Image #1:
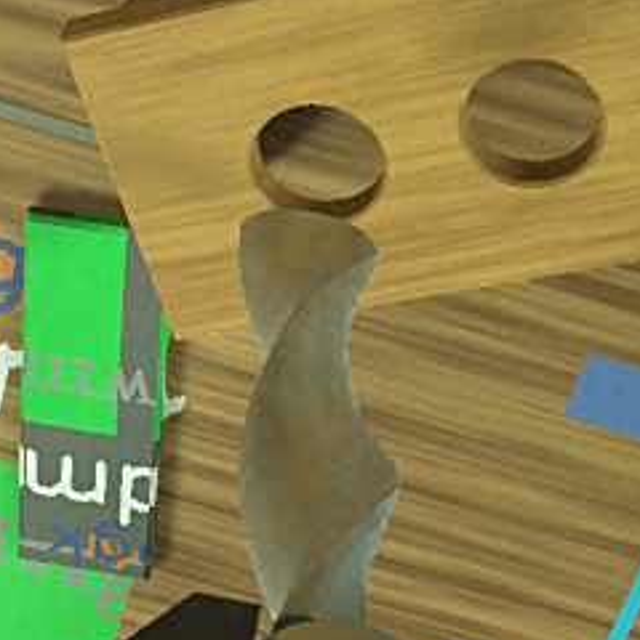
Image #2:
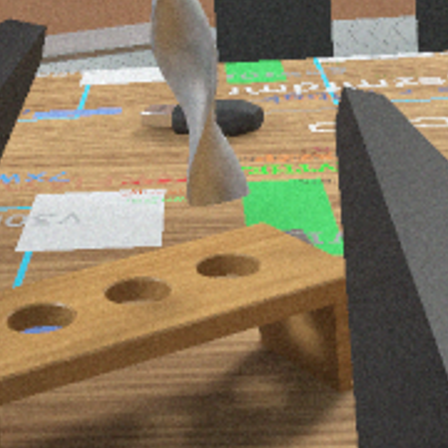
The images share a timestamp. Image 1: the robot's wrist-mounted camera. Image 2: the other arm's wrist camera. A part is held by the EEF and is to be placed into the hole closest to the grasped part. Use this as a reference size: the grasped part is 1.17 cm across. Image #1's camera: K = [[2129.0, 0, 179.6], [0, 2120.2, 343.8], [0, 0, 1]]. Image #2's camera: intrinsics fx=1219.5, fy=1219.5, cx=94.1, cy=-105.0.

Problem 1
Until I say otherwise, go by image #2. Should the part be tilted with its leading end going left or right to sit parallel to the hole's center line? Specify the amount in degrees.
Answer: Left, 9°
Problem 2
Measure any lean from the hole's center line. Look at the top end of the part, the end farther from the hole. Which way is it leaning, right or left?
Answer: Left
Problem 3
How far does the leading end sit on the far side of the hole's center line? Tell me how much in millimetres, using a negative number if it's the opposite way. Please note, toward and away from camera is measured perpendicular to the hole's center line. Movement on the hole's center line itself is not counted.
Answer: -1
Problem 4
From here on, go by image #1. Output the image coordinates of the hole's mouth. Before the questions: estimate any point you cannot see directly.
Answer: (317, 166)
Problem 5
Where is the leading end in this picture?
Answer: (308, 238)
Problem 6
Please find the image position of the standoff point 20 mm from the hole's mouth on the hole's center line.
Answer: (285, 287)
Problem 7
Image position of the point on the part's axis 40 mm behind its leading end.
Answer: (323, 559)
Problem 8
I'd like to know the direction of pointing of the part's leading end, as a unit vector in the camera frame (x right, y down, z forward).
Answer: [0.02, -0.59, 0.81]
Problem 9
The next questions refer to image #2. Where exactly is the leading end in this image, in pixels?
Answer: (219, 198)
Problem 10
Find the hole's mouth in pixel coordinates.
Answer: (228, 265)
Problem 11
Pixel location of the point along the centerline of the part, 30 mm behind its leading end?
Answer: (182, 43)
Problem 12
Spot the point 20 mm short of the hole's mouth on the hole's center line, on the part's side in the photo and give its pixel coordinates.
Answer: (221, 160)
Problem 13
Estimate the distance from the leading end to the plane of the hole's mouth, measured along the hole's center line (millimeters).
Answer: 13 mm
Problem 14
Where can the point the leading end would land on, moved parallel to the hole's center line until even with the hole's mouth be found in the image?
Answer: (223, 267)
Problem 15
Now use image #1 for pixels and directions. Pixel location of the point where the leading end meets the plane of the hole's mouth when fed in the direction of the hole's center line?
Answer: (328, 161)
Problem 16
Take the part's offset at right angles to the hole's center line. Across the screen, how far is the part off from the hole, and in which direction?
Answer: 1 mm to the right
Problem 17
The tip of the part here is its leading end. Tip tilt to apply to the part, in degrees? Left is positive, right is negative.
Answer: -9°
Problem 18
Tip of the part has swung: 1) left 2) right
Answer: 1
